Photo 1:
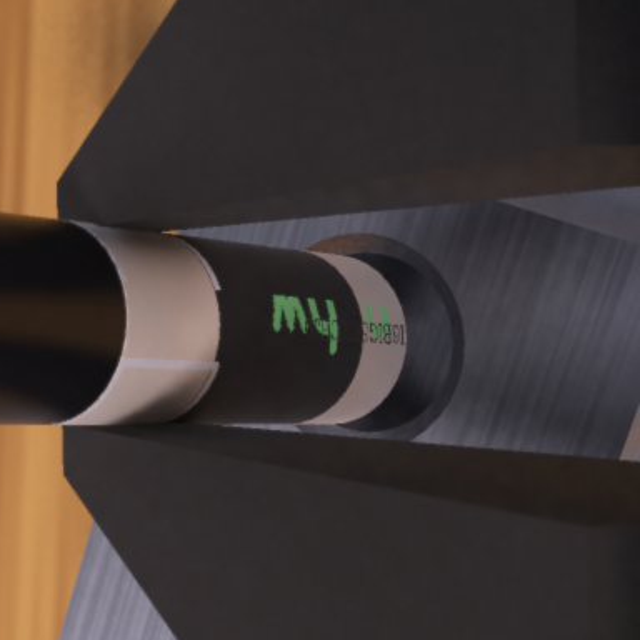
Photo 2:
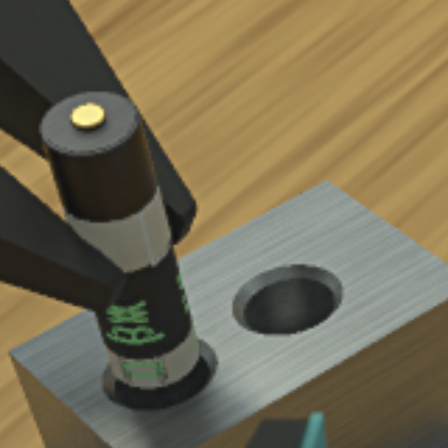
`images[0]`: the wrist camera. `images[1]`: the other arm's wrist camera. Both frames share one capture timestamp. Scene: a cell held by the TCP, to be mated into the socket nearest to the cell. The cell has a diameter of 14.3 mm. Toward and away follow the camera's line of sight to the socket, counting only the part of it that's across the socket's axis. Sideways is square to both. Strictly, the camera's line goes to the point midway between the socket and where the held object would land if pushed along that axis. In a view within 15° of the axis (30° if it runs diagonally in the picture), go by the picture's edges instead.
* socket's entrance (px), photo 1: (357, 342)
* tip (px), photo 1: (332, 339)
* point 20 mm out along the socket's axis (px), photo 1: (245, 350)
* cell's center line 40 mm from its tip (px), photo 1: (14, 319)
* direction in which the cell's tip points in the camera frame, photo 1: [0.71, 0.05, 0.70]
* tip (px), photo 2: (155, 357)
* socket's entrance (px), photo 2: (159, 371)
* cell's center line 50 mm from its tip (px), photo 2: (89, 121)
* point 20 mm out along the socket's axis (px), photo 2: (129, 277)
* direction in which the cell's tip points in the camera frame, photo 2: [0.00, 0.65, 0.76]
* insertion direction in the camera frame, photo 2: [0.07, 0.73, 0.68]
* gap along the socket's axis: 3.7 mm
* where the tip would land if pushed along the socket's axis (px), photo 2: (160, 373)
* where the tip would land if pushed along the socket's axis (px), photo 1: (351, 338)
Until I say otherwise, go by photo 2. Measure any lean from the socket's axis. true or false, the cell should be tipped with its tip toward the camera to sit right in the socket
true
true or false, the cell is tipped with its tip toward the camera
false
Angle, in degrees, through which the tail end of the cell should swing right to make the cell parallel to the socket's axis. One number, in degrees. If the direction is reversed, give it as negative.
-1
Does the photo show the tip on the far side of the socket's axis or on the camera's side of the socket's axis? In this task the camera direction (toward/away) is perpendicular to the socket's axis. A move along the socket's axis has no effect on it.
camera's side
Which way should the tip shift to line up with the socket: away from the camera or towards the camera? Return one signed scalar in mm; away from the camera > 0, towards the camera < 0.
0.6
